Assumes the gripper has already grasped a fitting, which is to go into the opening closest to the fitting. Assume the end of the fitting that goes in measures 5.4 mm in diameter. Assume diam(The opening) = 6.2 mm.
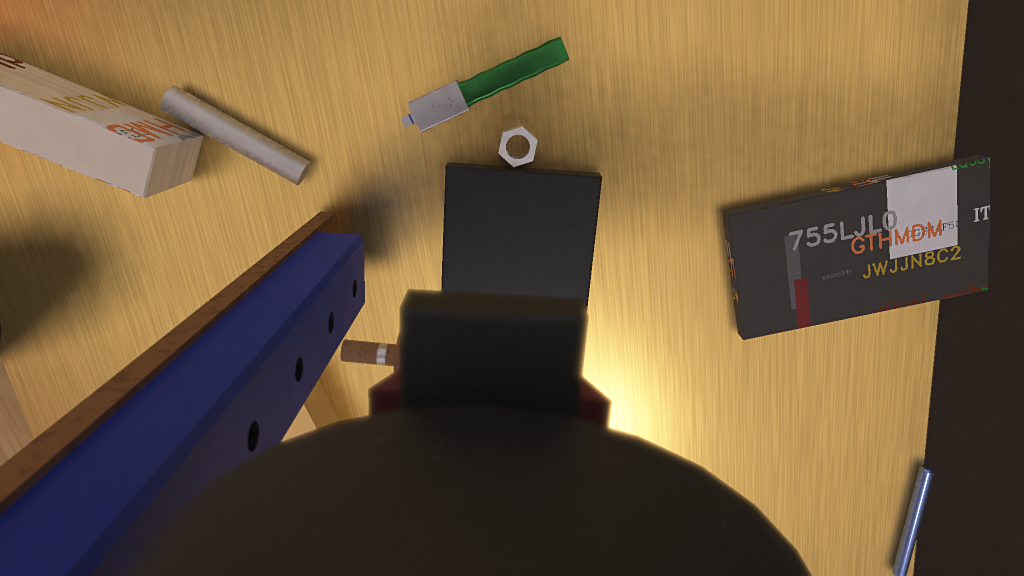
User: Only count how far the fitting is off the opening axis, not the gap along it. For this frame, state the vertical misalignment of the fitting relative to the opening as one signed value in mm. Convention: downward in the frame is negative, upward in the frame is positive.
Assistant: +5.2 mm
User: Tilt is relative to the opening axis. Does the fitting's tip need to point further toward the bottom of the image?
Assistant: Yes
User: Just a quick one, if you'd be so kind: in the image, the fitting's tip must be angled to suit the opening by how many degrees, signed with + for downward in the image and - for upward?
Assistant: +3°
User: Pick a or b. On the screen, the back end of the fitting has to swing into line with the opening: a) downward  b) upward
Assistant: b
